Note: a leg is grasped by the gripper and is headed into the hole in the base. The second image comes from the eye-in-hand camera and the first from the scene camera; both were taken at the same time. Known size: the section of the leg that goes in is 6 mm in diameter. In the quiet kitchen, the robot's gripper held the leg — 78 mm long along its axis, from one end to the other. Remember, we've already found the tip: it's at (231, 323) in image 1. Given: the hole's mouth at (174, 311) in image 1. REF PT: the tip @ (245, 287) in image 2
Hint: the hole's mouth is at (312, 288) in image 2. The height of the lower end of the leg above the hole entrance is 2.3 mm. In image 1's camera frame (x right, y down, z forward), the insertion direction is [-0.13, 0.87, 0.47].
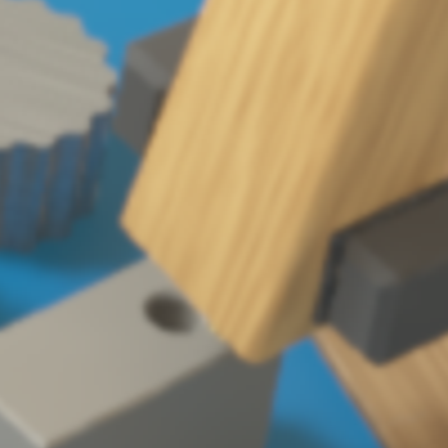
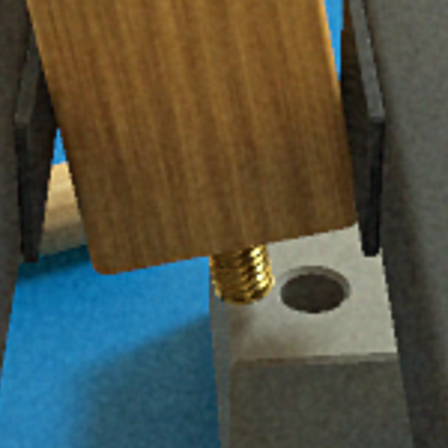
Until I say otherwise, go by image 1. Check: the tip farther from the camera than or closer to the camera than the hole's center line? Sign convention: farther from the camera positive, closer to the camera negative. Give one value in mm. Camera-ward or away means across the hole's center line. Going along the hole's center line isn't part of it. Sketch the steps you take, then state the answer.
Image 1: tip at (231, 323), hole at (174, 311)
Image 2: tip at (245, 287), hole at (312, 288)
Let g be the gap along the axis, d the offset away from image 1's camera, and s the offset to the right in image 1
s ≈ 6.9 mm
In image 1 it looks 0.0 mm out along the axis: 0.76 g + 0.65 d = 0.0
In image 2 it looks -0.1 mm out along the axis: 0.8 g - 0.41 d - 0.44 s = -0.1
Solving: g = 2.3 mm, d = -2.7 mm
Answer: -2.7
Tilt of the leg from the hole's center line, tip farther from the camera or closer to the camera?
Farther
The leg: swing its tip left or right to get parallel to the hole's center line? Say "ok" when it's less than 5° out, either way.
Right
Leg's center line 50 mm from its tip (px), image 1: (344, 40)
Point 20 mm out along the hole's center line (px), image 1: (199, 181)
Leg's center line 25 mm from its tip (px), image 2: (198, 69)
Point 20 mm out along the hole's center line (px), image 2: (317, 118)
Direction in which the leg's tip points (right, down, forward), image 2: [0.15, 0.90, 0.41]
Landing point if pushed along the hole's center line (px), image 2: (245, 306)
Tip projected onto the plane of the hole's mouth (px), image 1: (228, 338)
